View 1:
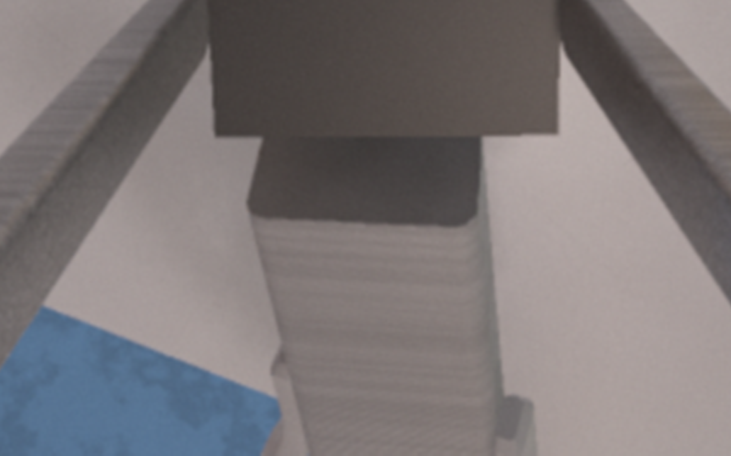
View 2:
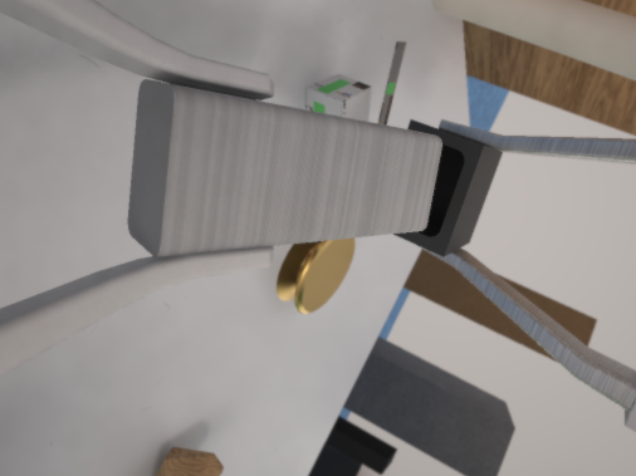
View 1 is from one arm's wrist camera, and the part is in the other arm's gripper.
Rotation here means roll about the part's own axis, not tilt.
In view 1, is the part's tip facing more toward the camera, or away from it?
toward
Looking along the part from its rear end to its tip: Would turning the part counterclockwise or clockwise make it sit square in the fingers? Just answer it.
counterclockwise
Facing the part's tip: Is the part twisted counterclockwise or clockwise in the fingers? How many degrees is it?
counterclockwise, 14°
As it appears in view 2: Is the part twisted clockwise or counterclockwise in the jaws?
clockwise
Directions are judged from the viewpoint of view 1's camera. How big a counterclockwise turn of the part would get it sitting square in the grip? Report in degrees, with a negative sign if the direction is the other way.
-14
